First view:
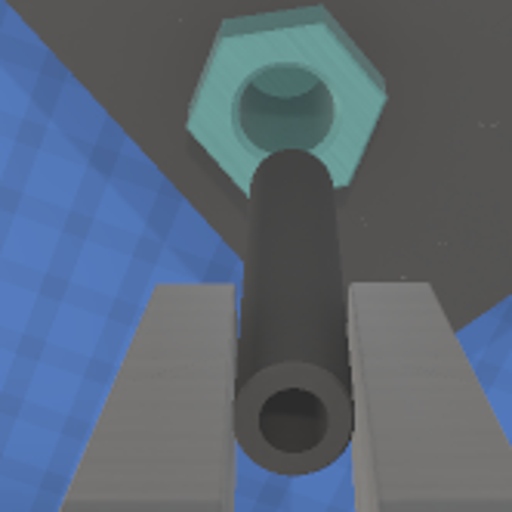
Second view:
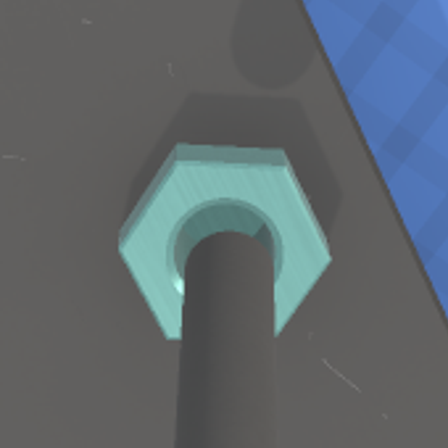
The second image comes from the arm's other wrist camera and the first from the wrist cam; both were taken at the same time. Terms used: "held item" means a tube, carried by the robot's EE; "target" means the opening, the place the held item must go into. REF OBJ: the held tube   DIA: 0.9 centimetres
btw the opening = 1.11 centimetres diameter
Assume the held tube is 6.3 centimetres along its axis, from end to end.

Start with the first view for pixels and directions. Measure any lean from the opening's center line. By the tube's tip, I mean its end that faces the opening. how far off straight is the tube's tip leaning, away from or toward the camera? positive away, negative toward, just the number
+9°
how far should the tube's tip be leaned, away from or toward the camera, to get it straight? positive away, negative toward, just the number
-9°
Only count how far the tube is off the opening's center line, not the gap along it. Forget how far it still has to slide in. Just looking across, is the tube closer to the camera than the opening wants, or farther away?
farther away
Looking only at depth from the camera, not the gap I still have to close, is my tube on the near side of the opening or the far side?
It's on the far side.
